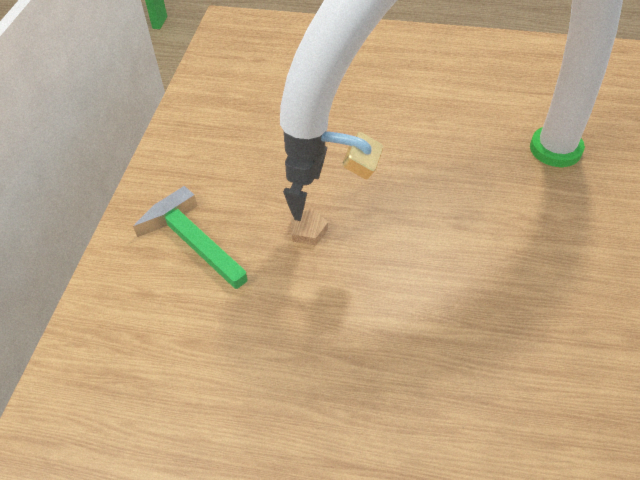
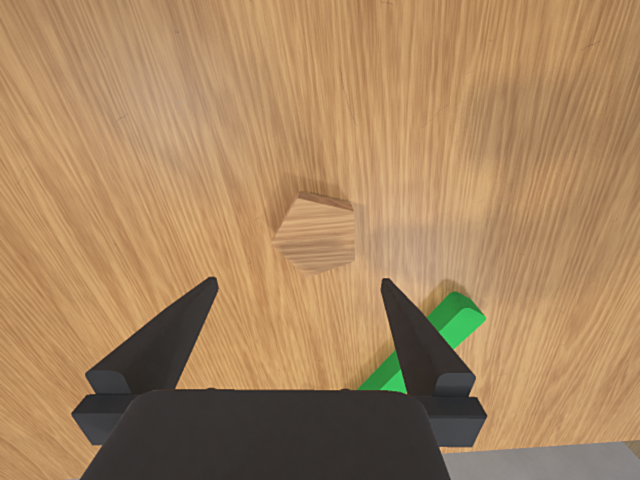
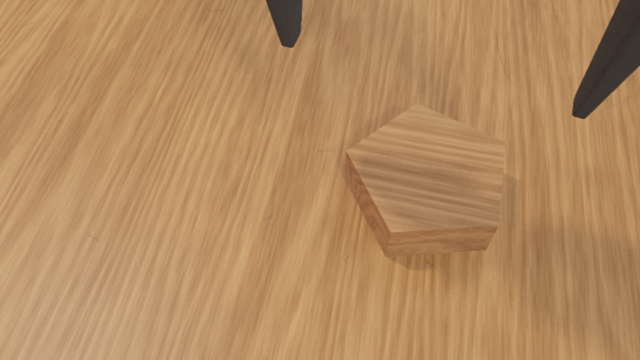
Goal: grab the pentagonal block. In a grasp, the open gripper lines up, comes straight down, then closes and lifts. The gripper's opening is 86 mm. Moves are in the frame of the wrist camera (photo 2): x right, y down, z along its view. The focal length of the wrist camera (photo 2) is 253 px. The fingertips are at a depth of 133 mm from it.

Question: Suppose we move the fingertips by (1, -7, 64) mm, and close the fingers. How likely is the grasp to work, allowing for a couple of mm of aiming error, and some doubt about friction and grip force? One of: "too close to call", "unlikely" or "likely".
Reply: too close to call

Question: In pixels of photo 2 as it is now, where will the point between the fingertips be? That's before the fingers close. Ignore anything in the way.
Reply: (308, 259)

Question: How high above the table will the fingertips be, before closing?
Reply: 6 mm
